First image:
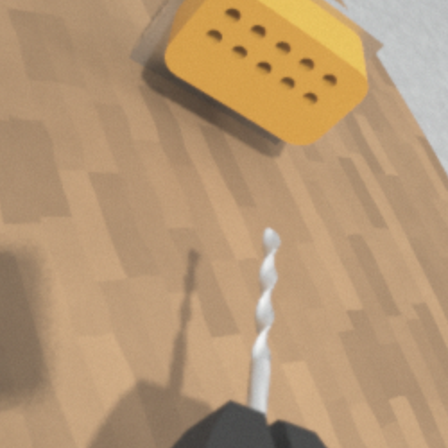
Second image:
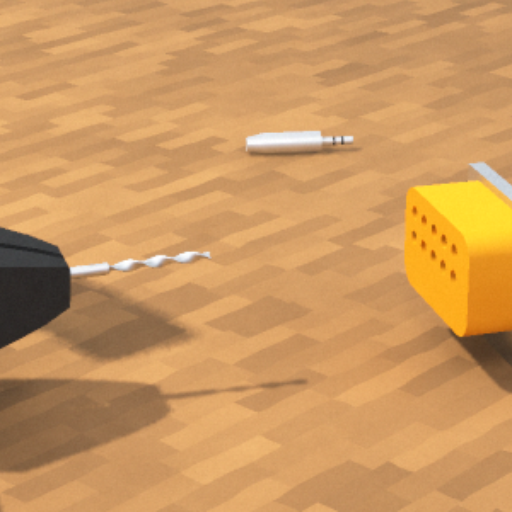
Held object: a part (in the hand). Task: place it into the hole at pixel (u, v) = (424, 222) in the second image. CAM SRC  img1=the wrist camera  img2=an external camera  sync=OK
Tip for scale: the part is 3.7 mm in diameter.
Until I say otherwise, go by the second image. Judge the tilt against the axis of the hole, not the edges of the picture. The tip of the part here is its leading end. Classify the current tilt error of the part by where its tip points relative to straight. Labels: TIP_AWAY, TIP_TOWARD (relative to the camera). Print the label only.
TIP_TOWARD

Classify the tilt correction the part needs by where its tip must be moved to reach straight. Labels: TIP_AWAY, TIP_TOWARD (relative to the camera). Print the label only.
TIP_AWAY

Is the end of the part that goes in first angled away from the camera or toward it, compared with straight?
toward

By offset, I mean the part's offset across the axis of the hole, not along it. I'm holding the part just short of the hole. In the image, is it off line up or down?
down

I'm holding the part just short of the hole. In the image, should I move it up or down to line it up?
up

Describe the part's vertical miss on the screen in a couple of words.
Too far down

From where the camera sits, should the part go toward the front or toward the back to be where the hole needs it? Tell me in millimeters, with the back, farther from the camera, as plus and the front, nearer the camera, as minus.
+6.5 mm
